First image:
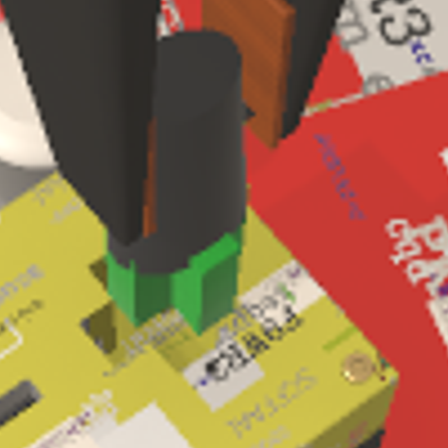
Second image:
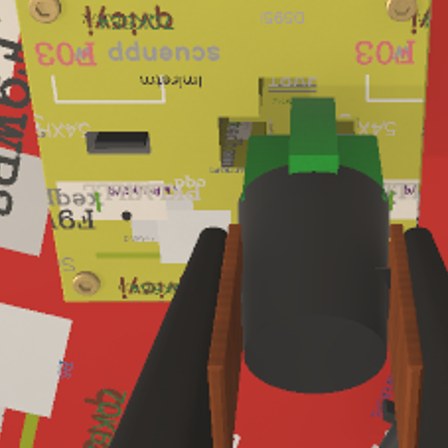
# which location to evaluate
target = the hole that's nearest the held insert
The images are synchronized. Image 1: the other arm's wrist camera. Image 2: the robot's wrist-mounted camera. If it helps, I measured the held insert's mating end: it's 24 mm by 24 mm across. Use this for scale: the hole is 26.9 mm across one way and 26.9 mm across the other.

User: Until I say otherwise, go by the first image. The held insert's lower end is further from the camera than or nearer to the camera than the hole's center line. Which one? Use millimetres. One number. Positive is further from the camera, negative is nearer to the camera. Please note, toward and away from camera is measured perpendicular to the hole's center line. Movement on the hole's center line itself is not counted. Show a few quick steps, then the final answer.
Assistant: The first image: tip at [175, 277], hole at [155, 303]
The second image: tip at [312, 152], hole at [288, 142]
Let g be the gap along the axis, d the offset away from the first image's camera, and s the offset to the right in the first image
s ≈ 3.7 mm
In the first image it looks 4.5 mm out along the axis: 0.45 g + 0.9 d - 0.01 s = 4.5
In the second image it looks 1.7 mm out along the axis: 0.44 g - 0.74 d + 0.51 s = 1.7
Solving: g = 4.4 mm, d = 2.9 mm
Final answer: +2.9
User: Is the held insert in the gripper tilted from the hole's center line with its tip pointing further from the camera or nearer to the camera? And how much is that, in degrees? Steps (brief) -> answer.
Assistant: Tip at [175, 277]
50 mm back along its center line: [178, 121]
If it were straight, that would be at [177, 121]
The difference has a component of 0.4 px further from the camera
At about 5.84 px/mm, that's 0.4 / 5.84 = 0.1 mm
Its back end leans asin(0.1 / 50) = 0° that way
Final answer: 0°
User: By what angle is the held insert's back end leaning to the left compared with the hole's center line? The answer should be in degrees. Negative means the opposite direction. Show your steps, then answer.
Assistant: Tip at [175, 277]
50 mm back along its center line: [178, 121]
If it were straight, that would be at [177, 121]
The difference has a component of 1.5 px to the right
At about 6.69 px/mm, that's 1.5 / 6.69 = 0.2 mm
Its back end leans asin(0.2 / 50) = 0° that way
Final answer: 0
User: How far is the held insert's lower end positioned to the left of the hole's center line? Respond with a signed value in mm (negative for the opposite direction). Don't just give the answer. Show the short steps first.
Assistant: Tip at [175, 277], hole at [155, 303]
Gap along the axis ≈ 4.5 mm
Pushed straight in, it lands at [175, 289]
Its miss has a component of 20.2 px to the right
Scale that way ≈ 5.51 px/mm
Offset = 20.2 / 5.51 = 3.7 mm
Final answer: -3.7
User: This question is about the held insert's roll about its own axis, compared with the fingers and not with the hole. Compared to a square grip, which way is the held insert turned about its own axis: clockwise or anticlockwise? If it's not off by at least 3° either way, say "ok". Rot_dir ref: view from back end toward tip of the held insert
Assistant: ok
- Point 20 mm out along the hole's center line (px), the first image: [154, 250]
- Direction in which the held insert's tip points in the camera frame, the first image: [-0.01, 0.30, 0.95]
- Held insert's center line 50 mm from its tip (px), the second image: [314, 306]
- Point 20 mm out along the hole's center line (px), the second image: [286, 192]
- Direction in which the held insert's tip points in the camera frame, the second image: [-0.01, -0.52, 0.85]
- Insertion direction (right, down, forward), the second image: [0.00, -0.52, 0.85]
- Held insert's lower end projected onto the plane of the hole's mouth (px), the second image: [312, 142]
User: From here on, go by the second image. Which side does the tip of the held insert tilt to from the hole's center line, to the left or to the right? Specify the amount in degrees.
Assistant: 0°
